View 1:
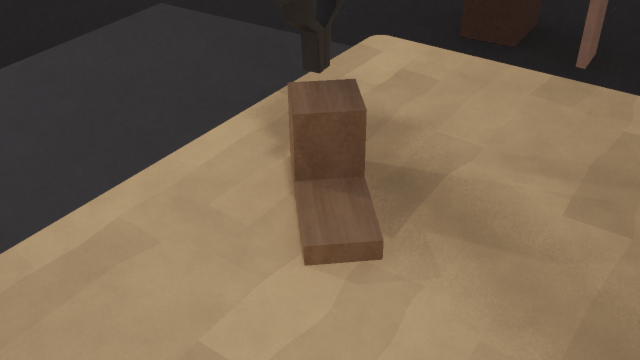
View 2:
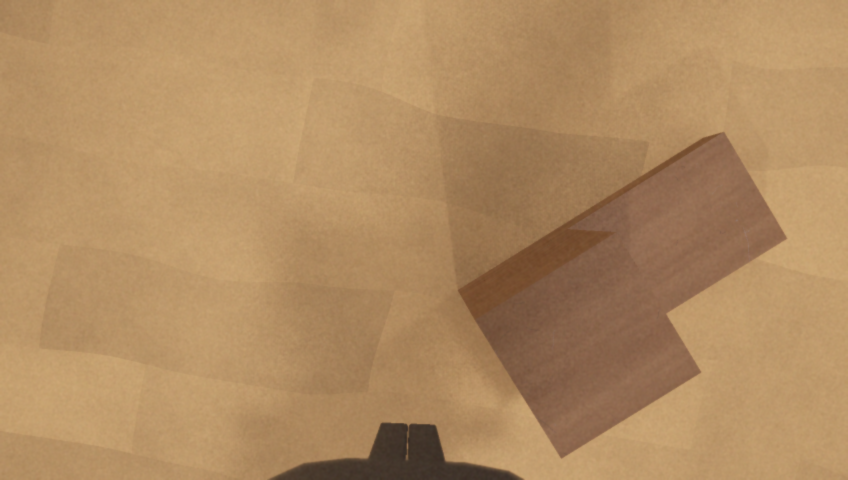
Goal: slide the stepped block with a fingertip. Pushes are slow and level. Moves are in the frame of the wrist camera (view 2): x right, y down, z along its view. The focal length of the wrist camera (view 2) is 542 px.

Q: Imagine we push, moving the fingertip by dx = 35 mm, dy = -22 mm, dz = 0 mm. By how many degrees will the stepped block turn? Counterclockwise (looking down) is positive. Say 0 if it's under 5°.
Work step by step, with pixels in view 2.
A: The push goes from [407, 447] to [538, 367].
In view 2, it goes mostly right.
The center of mass is at [588, 299]. Projected to the push's height, it's at [623, 315].
The push's line passes through the center of mass.
Pushing right, through the center of mass, slides it with almost no turn.
Answer: 0
